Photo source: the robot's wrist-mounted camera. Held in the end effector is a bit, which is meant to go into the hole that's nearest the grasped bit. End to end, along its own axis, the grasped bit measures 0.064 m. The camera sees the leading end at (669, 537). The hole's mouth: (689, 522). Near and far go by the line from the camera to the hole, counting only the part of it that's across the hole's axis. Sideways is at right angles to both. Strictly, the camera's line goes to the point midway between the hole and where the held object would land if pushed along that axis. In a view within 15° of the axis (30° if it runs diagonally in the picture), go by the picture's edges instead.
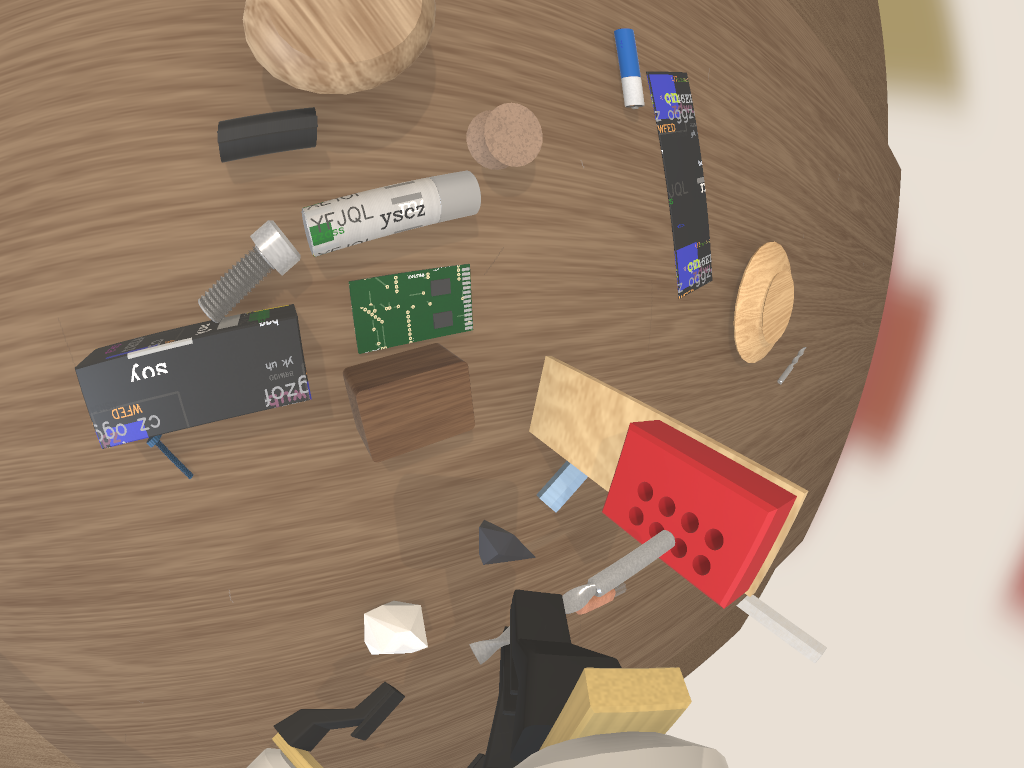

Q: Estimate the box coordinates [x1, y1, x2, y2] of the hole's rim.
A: [680, 512, 698, 533]

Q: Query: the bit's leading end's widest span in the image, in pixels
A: 15

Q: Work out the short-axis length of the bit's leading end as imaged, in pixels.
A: 9

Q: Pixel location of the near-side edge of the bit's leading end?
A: (673, 536)

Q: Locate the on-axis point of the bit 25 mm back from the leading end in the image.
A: (604, 581)

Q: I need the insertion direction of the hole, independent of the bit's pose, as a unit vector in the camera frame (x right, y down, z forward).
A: [0.84, 0.00, 0.55]

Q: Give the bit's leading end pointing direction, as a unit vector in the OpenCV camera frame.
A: [0.86, -0.32, 0.40]

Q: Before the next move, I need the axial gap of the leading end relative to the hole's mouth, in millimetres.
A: 13.1

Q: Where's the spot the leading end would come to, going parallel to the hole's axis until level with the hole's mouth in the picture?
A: (693, 527)

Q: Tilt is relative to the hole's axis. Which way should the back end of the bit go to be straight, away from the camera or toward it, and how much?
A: Toward the camera, 17 degrees.

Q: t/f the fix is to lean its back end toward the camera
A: true

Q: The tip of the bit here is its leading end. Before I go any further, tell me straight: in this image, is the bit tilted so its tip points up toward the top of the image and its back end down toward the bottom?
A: Yes

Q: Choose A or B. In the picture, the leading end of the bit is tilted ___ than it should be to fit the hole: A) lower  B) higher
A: B
